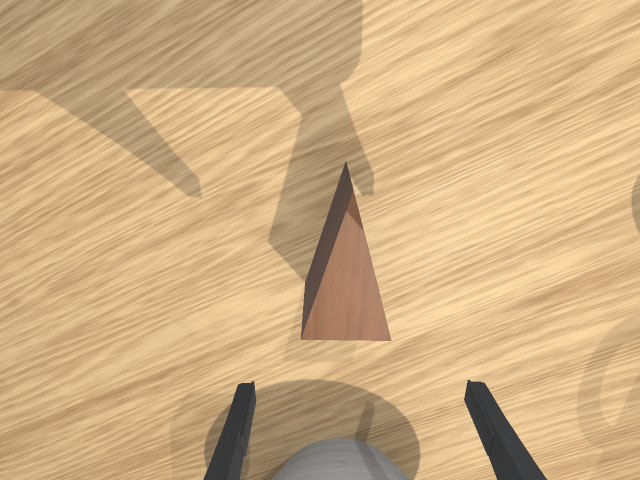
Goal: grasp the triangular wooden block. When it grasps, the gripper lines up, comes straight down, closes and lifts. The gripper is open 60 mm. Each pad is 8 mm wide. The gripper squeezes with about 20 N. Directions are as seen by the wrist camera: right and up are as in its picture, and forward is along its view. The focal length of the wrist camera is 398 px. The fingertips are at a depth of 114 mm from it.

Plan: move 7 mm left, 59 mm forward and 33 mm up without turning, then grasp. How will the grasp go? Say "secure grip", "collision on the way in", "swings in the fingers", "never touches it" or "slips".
secure grip

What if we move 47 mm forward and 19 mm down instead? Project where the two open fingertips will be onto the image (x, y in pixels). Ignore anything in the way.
(273, 394) and (422, 393)

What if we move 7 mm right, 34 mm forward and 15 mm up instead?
(288, 315) and (450, 314)

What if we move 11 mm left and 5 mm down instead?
(217, 407) and (427, 406)

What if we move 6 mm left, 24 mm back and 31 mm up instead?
(212, 293) and (479, 290)

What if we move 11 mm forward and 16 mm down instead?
(261, 428) and (452, 427)

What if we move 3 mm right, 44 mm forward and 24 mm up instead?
(281, 289) and (432, 287)
